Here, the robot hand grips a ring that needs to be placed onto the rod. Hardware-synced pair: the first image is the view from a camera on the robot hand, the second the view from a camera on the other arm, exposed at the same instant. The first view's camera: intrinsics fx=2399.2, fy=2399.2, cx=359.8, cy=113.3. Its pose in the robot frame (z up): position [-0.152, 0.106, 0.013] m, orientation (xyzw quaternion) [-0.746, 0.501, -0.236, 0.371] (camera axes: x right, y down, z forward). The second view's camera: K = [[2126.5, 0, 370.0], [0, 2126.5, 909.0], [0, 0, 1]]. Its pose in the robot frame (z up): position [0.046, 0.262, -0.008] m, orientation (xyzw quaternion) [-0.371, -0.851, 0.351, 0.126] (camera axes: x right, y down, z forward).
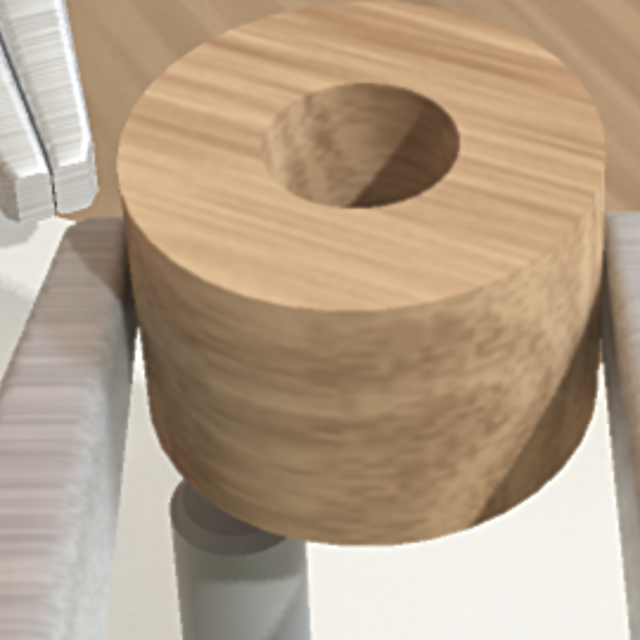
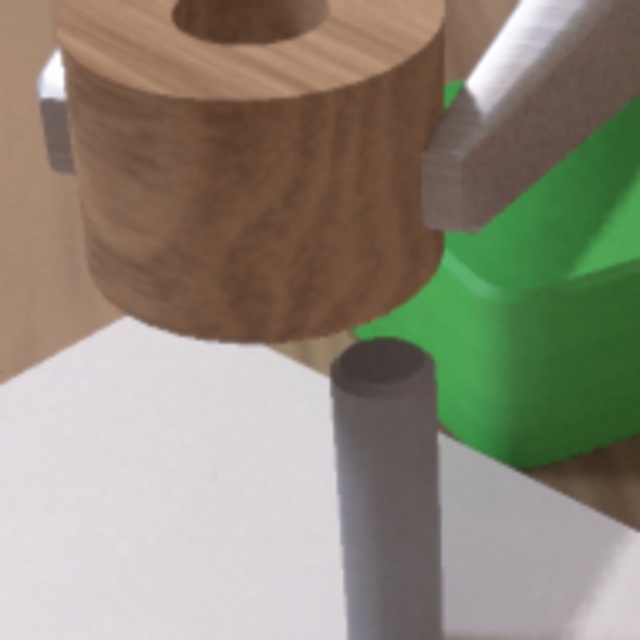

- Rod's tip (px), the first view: (236, 495)
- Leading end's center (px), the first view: (372, 379)
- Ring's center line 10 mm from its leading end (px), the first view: (366, 258)
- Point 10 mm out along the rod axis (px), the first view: (228, 382)
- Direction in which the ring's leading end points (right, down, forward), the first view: [0.04, 0.78, 0.62]
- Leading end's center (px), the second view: (266, 250)
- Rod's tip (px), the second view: (382, 359)
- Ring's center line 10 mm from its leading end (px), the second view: (258, 127)
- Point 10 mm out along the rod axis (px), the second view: (376, 245)
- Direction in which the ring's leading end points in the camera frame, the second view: [0.02, 0.69, 0.72]
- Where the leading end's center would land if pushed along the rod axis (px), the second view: (275, 350)
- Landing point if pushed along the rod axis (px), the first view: (375, 479)
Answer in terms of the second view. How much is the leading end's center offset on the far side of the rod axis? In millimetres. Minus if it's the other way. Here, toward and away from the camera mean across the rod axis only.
+2.5
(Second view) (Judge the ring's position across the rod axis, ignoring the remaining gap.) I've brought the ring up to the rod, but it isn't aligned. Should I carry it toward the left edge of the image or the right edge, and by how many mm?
The right edge, 8.6 mm
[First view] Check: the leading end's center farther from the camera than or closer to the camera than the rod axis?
Farther
